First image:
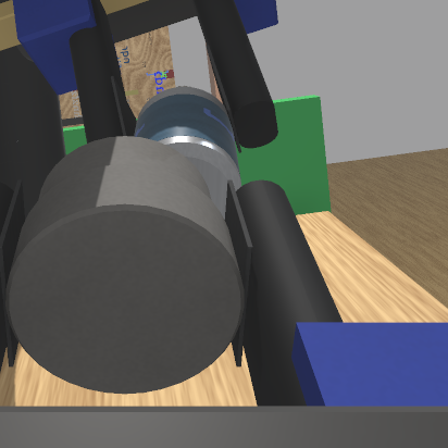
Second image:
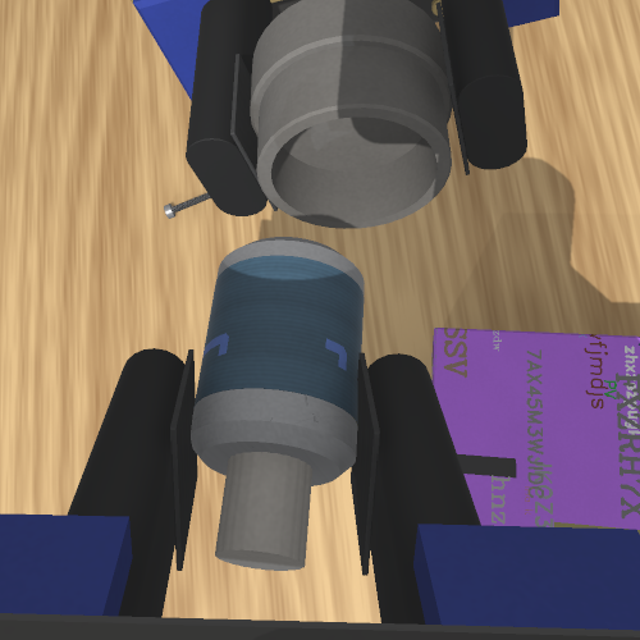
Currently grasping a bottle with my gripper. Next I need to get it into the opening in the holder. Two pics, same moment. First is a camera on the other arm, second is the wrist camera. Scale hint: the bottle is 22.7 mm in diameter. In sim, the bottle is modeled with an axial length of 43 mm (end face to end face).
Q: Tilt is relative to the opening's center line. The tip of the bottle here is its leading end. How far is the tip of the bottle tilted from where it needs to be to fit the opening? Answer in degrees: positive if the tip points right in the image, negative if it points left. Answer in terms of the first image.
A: -5°
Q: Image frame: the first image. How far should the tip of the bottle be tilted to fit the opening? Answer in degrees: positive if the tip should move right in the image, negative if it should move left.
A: +5°
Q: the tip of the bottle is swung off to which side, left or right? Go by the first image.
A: left
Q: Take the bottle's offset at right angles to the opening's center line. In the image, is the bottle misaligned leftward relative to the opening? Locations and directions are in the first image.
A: No
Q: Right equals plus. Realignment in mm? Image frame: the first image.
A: -11.0 mm
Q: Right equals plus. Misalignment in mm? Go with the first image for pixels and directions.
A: 11.0 mm
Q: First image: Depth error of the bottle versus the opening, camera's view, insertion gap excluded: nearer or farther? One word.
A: farther
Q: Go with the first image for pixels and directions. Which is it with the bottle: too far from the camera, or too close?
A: Too far from the camera, 5.9 mm.
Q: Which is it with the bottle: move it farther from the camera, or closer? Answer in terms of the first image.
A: Move it closer to the camera, 5.9 mm.
